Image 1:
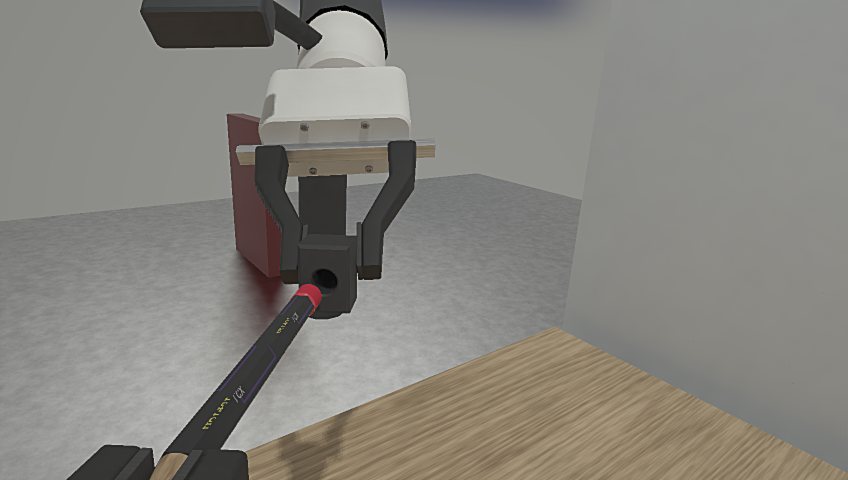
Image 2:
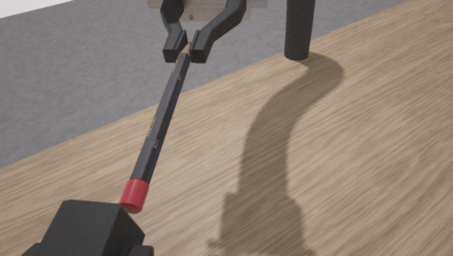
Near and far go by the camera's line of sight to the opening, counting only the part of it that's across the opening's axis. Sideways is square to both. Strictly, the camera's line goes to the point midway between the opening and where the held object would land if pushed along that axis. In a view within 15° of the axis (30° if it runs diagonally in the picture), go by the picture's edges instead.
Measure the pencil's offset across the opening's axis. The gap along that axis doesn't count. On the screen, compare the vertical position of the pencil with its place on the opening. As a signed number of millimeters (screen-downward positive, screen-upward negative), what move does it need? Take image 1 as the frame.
-4.2 mm
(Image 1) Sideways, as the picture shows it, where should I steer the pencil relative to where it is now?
Further right
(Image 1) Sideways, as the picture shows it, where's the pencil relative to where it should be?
Too far left
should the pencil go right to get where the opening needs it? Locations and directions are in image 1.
yes
